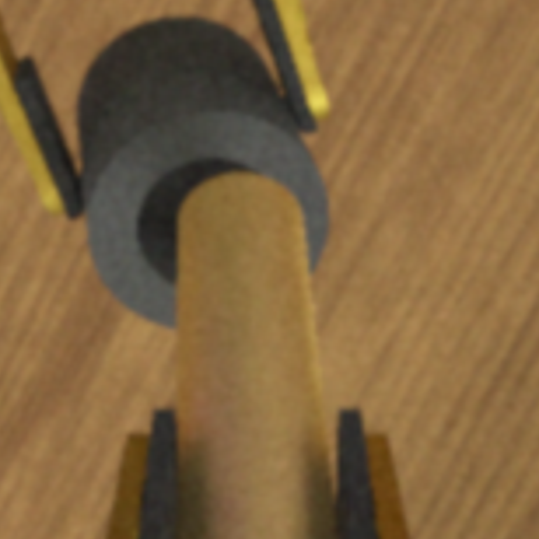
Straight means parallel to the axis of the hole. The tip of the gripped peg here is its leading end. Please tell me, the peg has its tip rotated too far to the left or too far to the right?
Too far to the right.
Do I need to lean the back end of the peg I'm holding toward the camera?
Yes.
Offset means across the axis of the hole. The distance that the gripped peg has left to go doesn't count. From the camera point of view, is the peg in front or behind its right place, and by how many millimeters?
In front, 5 mm
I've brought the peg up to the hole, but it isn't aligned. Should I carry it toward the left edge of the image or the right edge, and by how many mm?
The left edge, 4 mm
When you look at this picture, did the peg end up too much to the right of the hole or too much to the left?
right
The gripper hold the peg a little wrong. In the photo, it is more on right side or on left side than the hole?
Right side
